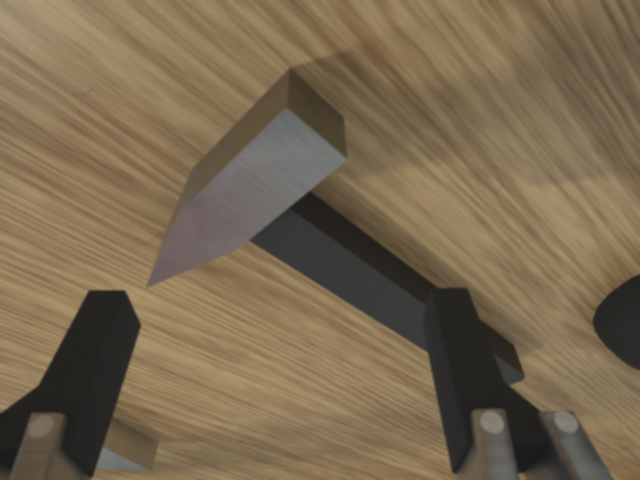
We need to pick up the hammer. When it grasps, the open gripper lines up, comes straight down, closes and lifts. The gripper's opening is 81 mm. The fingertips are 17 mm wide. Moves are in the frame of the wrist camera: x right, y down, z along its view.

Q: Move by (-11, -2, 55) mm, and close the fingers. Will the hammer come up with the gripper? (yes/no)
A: no

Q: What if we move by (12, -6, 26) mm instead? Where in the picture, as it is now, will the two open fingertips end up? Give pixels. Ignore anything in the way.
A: (199, 280) and (442, 279)

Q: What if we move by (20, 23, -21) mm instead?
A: (184, 419) and (532, 416)

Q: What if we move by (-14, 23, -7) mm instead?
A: (70, 399) and (378, 396)

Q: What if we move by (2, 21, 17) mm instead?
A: (162, 368) and (420, 366)
